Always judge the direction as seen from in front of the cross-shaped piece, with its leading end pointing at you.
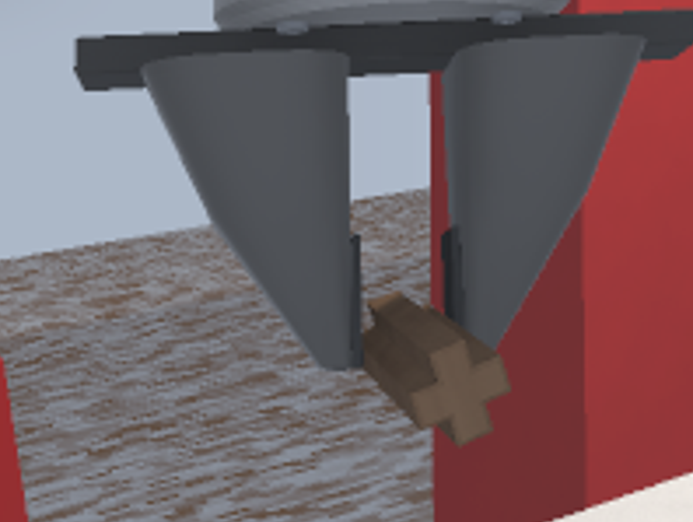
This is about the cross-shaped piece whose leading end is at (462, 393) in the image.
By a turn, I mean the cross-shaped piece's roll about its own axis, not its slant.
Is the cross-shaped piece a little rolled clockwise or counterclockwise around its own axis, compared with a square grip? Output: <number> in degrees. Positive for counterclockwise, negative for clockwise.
17
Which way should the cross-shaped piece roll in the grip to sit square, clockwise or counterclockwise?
Clockwise
